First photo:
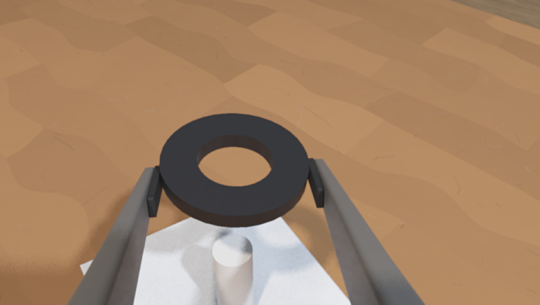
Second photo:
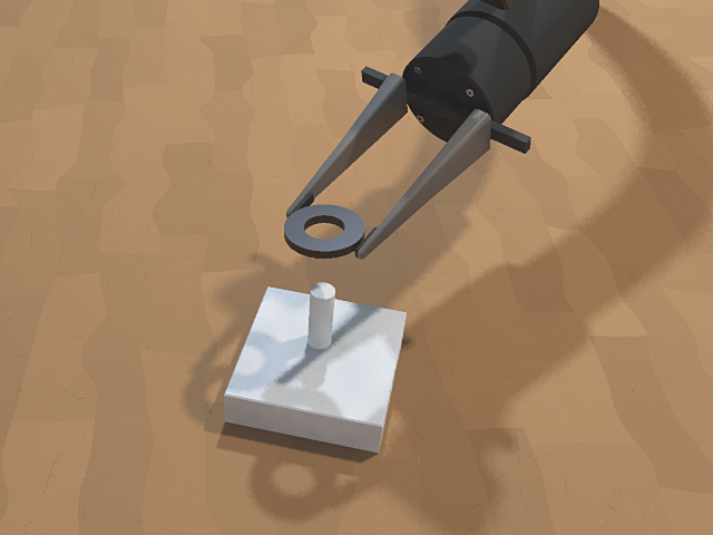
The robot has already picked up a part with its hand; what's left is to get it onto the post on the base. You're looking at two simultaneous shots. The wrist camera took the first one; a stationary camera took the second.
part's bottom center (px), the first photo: [234, 171]
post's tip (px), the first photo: [232, 249]
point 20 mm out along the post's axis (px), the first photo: [229, 209]
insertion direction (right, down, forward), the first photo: [-0.01, 0.74, 0.68]
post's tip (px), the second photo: [322, 290]
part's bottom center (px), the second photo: [324, 234]
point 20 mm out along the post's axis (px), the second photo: [324, 262]
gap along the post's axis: 36.7 mm
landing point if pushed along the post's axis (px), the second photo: [320, 288]
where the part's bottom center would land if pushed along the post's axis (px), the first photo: [238, 250]
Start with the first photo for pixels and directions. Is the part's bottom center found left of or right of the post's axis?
right
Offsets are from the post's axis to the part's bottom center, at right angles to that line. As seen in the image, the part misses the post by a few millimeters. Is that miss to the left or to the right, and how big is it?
To the right, 2.0 mm
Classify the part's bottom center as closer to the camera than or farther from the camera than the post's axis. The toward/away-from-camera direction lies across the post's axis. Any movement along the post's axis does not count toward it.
closer
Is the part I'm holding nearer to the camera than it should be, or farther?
It's nearer than it should be.
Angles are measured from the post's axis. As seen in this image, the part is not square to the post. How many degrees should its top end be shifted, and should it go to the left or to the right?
4 degrees, to the left
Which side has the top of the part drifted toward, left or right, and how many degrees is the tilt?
Right, 4°
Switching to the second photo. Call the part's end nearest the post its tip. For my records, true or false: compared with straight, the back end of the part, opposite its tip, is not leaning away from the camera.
False
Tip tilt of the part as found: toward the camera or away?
As found, the tip is tilted 3° toward the camera.
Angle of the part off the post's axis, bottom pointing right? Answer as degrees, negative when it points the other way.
3
